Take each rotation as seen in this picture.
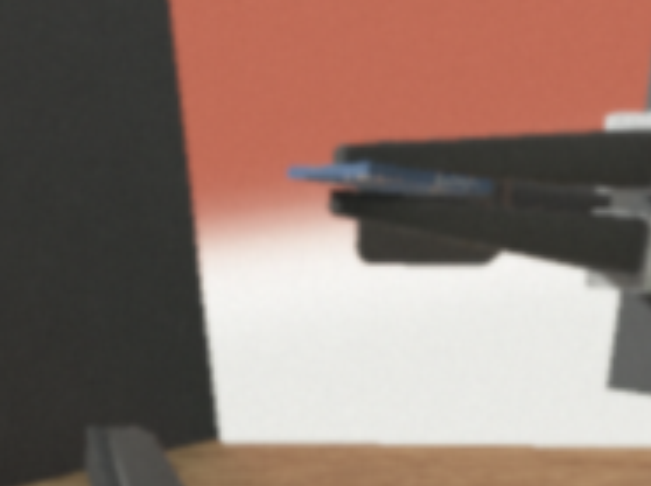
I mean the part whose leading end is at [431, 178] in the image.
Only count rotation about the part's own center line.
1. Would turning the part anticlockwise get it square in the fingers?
yes
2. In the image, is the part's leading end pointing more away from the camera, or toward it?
toward
